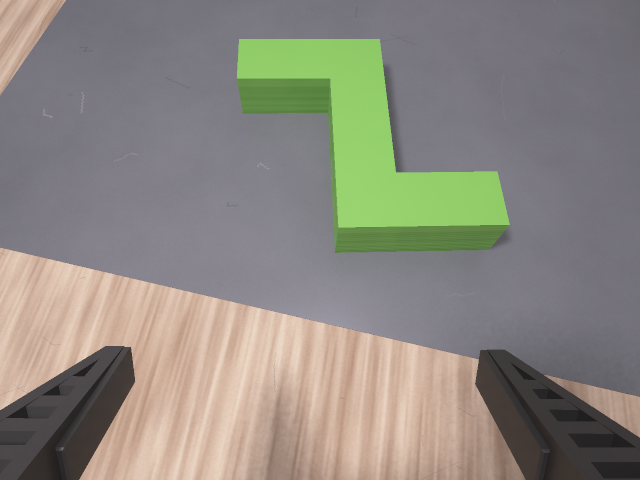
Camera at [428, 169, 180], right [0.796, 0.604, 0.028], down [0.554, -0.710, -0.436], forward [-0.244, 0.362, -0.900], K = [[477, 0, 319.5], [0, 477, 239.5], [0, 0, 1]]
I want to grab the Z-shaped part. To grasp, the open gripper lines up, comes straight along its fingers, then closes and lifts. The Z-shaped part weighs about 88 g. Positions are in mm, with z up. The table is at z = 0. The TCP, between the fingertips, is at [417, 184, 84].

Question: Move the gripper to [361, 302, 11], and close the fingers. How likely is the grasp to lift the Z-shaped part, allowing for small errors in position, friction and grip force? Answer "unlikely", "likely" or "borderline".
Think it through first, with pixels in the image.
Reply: Open fingertips: [295, 110] and [444, 113]
Their height above the table: 11 mm
Way in: clear.
The fingers overlap it by 21 mm from their tips.
Width at the pads: 23 mm
Once gripped, the pads press on it head-on.
Weight: about 88 g
Center of mass: [358, 140]
The pads can hold that.
Answer: likely

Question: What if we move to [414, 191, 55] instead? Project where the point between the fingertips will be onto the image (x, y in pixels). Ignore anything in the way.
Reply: [315, 359]

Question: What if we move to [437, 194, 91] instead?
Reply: [430, 378]
